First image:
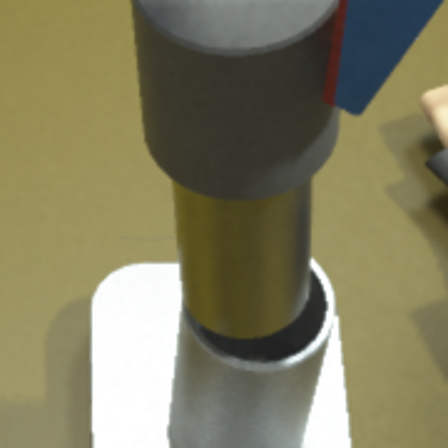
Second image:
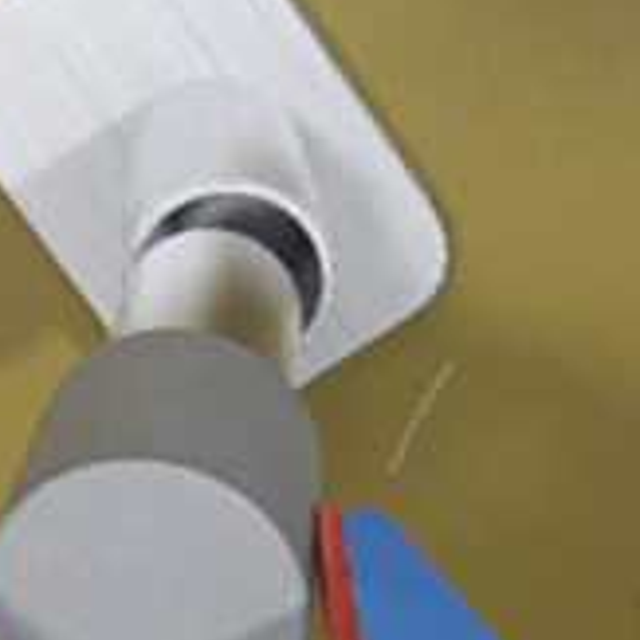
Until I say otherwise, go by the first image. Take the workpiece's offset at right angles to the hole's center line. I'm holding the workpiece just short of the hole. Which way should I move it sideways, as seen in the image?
Right.
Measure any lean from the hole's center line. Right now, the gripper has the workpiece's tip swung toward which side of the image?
Right
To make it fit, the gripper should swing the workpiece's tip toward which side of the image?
Left
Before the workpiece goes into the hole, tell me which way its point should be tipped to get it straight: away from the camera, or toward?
Away
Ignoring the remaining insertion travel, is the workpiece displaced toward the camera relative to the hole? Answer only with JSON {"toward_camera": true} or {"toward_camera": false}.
{"toward_camera": true}
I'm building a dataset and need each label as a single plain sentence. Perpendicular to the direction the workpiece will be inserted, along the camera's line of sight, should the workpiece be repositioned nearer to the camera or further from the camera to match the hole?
It should be repositioned further from the camera.
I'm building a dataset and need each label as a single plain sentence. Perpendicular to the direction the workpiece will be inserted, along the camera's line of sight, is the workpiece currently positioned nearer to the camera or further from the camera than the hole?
It is positioned nearer to the camera.
